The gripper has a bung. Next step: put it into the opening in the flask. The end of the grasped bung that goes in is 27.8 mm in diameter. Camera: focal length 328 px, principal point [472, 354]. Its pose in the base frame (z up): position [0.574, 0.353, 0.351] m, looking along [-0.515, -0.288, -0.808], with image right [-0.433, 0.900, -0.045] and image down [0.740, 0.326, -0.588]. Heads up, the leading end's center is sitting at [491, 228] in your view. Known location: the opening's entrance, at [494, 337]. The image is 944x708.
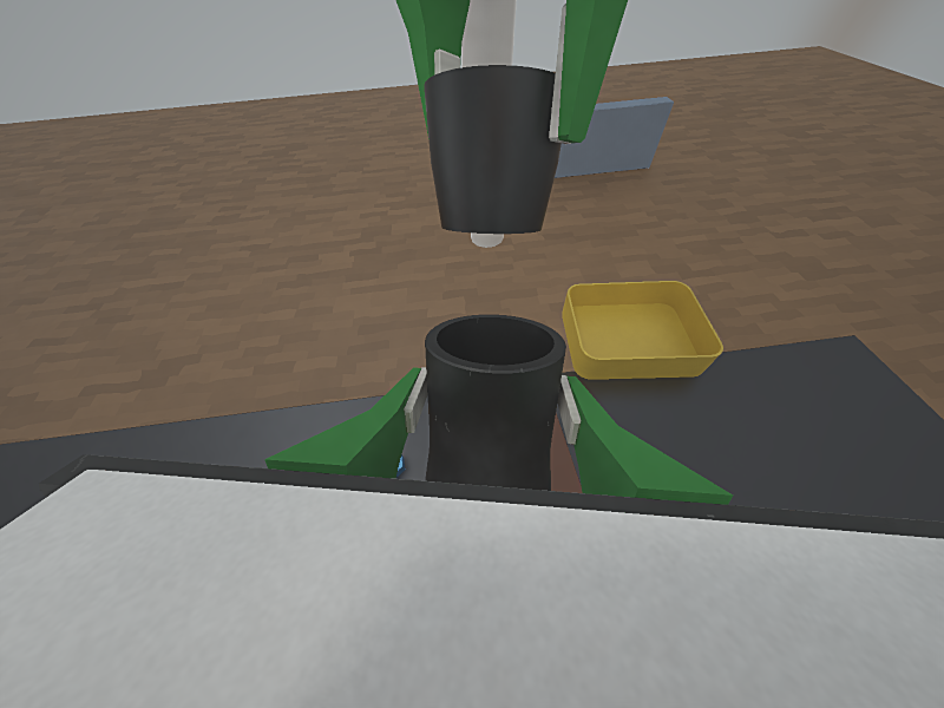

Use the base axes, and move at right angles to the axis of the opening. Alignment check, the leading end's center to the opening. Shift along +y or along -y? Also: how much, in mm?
5.7 mm +y
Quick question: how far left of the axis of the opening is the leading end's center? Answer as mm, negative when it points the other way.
2.1
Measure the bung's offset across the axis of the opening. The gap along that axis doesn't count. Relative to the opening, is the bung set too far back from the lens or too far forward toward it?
Too far back from the lens, 11.1 mm.
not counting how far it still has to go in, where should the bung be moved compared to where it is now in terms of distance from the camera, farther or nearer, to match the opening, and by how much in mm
nearer, 11.1 mm
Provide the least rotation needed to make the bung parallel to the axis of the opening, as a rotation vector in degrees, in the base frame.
[0, 0, 0]
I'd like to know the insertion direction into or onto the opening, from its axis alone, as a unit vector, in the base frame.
[0.44, 0.15, -0.89]
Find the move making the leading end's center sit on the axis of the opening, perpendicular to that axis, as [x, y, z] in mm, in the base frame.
[8.3, 5.7, 5.1]
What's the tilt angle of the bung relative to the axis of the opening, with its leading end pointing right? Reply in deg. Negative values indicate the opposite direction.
0
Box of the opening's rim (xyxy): [436, 317, 554, 364]
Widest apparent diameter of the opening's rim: 118 px
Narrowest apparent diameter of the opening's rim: 47 px
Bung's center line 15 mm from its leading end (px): [494, 155]
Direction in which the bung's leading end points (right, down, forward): [-0.02, 0.89, 0.45]
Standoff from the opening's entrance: 23.7 mm
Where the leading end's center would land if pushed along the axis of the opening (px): [487, 320]
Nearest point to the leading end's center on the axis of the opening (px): [500, 233]
